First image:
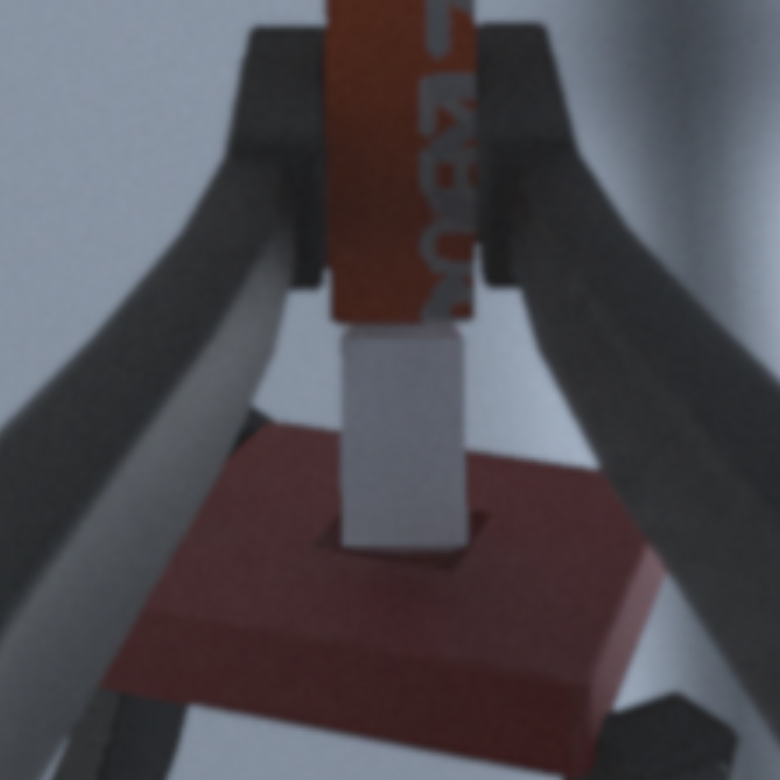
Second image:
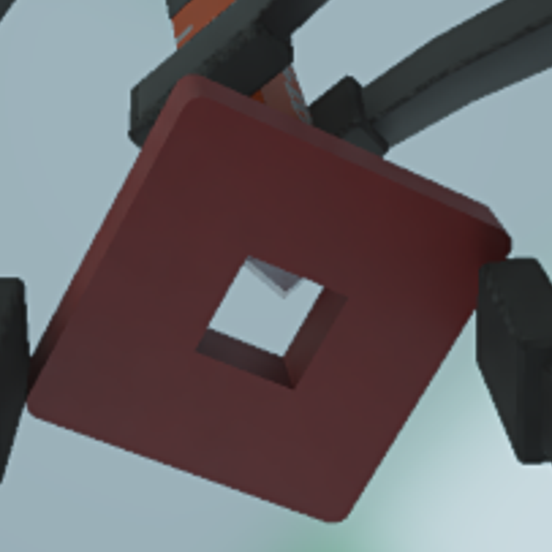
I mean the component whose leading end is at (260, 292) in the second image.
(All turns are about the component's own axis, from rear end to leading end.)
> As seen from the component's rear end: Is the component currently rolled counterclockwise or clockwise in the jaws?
Clockwise
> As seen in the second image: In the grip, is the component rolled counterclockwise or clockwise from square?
Clockwise
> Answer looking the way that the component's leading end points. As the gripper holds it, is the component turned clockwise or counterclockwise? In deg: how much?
30° clockwise
